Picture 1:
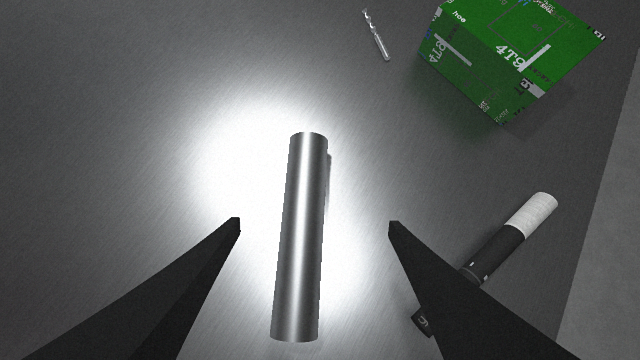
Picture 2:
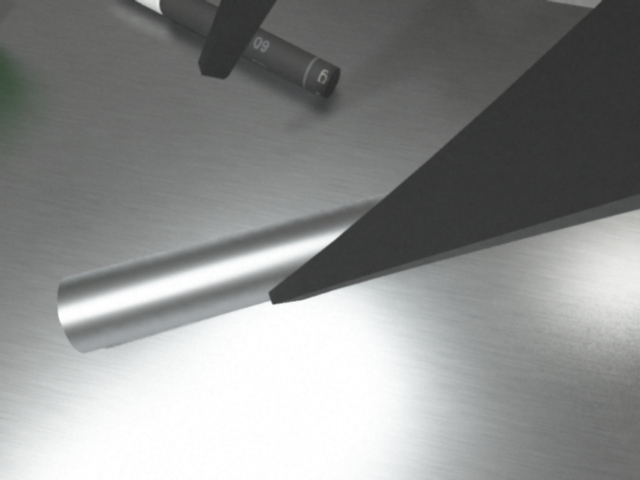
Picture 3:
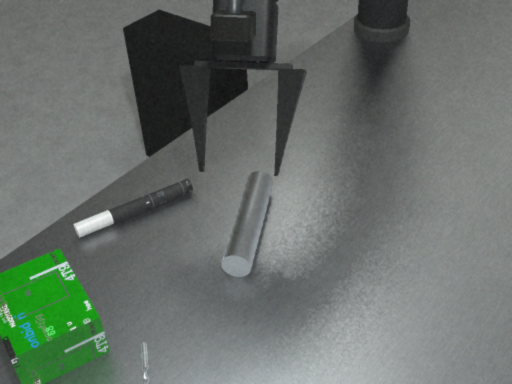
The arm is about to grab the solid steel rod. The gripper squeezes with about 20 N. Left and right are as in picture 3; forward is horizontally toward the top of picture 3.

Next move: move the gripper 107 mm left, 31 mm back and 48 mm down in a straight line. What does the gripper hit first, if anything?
Nothing
